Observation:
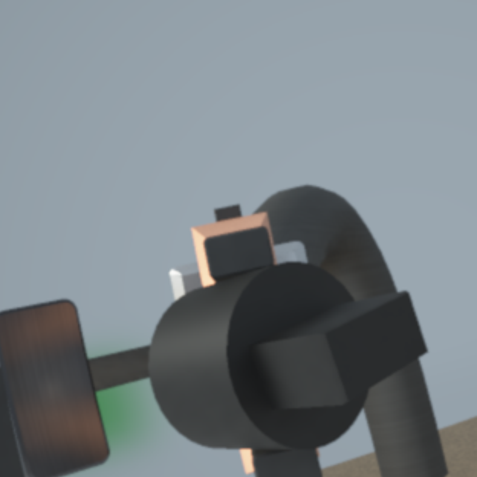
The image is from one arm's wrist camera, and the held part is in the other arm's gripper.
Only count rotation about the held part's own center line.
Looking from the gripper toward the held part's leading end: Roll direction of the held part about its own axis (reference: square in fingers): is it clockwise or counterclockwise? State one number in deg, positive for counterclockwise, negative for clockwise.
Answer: -9
